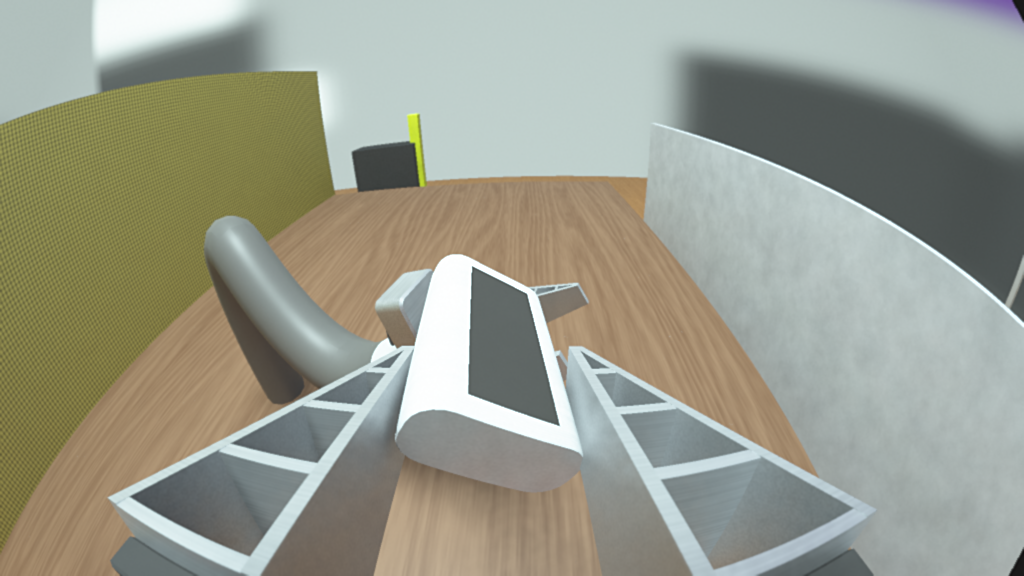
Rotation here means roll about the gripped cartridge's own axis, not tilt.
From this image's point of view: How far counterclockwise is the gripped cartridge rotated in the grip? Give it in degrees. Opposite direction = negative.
-30

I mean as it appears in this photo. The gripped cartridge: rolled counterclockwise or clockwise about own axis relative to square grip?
Clockwise

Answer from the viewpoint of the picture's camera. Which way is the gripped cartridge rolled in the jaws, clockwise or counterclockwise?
Clockwise

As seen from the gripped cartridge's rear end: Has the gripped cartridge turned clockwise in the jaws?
Yes

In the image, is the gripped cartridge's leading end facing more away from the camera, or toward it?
Away
